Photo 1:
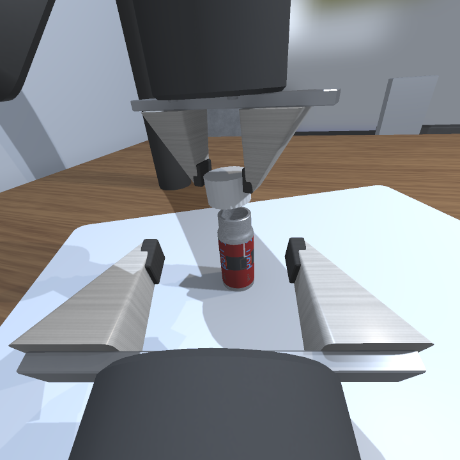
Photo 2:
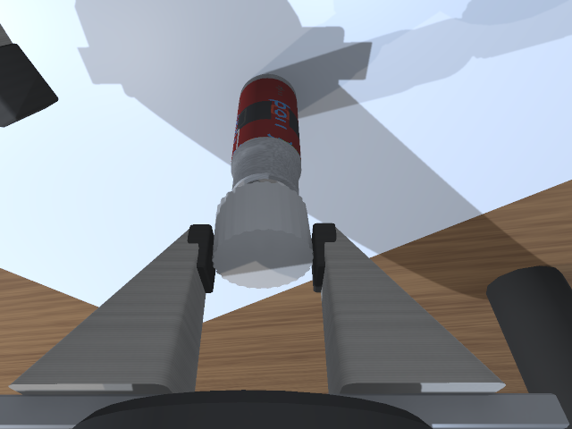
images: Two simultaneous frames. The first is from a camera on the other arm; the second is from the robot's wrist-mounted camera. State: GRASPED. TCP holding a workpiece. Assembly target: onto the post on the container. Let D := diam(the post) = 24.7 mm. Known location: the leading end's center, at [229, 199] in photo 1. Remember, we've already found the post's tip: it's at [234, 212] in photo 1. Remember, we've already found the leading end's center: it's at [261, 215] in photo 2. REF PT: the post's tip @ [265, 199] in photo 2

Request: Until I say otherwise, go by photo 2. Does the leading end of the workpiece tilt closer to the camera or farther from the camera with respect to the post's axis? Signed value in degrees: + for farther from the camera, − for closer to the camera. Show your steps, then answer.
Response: Leading end at [261, 215]
10 mm back along its center line: [262, 239]
If it were straight, that would be at [260, 239]
The difference has a component of 0.6 px closer to the camera
At about 1.99 px/mm, that's 0.6 / 1.99 = 0.3 mm
Its tail end leans asin(0.3 / 10) = 2° that way, so its leading end points farther from the camera
So: 2
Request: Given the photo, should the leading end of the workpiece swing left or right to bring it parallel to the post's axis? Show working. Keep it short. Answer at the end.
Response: Leading end at [261, 215]
10 mm back along its center line: [262, 239]
If it were straight, that would be at [260, 239]
The difference has a component of 1.8 px right
At about 3.28 px/mm, that's 1.8 / 3.28 = 0.5 mm
Its tail end leans asin(0.5 / 10) = 3° that way, so its leading end points left
So: Right
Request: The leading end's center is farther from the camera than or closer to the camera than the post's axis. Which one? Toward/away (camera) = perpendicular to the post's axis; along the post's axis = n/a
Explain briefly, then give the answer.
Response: Photo 2: leading end at [261, 215], post at [265, 199]
Photo 1: leading end at [229, 199], post at [234, 212]
Let g be the gap along the axis, d the offset away from photo 2's camera, and s the offset to the right in photo 2
s ≈ -1.0 mm
In photo 2 it looks 5.2 mm out along the axis: 0.72 g + 0.69 d = 5.2
In photo 1 it looks -2.5 mm across the axis (right is positive): 0.53 d - 0.85 s = -2.5
Solving: g = 13.3 mm, d = -6.3 mm
So: Closer
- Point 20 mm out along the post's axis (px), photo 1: [232, 186]
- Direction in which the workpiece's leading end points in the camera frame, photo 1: [0.12, 0.84, 0.52]
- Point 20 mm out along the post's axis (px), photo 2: [264, 243]
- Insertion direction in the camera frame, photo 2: [0.00, -0.75, 0.66]
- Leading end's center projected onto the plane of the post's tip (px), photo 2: [262, 186]
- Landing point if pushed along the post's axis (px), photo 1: [230, 217]
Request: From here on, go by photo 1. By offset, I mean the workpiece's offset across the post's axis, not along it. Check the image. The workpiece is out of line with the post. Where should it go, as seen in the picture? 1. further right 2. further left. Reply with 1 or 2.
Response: 1
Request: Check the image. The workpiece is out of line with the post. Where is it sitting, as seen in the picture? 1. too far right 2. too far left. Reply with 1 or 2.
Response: 2
